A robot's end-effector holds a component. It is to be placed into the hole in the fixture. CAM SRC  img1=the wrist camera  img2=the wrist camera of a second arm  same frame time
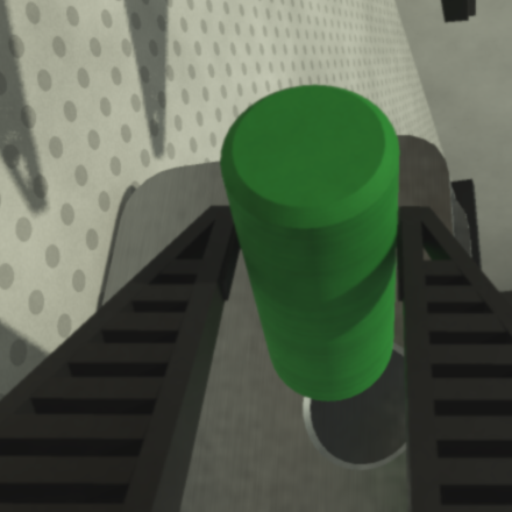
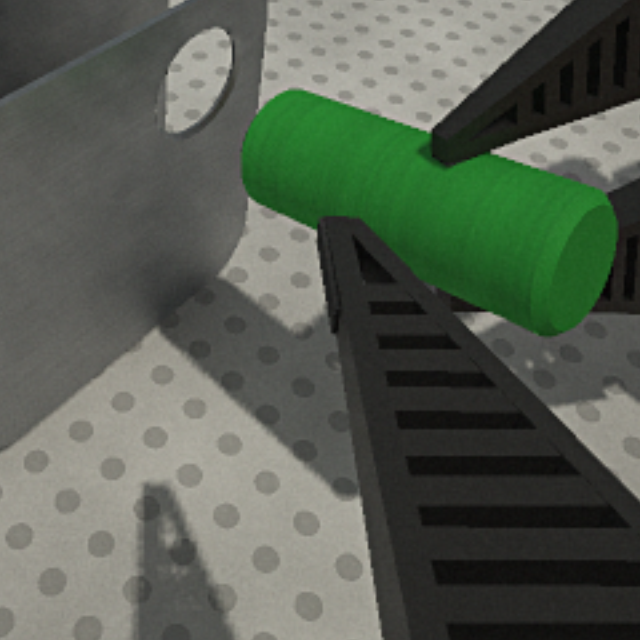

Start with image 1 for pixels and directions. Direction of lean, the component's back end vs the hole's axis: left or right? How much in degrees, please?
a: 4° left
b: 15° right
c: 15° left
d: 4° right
b
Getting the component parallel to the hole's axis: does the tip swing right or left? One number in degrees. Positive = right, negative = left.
15
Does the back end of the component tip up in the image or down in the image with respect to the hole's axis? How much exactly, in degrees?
up, 5°
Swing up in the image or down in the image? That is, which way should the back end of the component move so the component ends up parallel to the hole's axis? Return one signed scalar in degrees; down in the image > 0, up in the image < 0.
5
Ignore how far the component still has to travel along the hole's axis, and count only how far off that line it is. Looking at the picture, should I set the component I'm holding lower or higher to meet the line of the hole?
lower
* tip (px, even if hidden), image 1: (331,342)
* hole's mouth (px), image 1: (363,400)
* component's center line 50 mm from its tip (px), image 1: (316,208)
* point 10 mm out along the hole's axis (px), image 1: (351,388)
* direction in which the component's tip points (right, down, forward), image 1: [0.00, 0.66, 0.75]
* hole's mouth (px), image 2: (200,83)
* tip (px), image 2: (277,145)
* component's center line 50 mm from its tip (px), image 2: (490,230)
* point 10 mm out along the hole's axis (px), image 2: (233,103)
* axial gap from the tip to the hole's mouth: 26.0 mm
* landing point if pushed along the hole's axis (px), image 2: (185,91)
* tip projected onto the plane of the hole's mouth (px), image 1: (365,378)
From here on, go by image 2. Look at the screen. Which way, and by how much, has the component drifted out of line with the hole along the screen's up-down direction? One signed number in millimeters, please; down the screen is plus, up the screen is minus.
+3.1 mm
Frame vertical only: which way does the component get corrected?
Toward the top
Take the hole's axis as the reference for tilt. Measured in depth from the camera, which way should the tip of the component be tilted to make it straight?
Toward the camera
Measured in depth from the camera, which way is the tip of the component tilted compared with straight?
Away from the camera
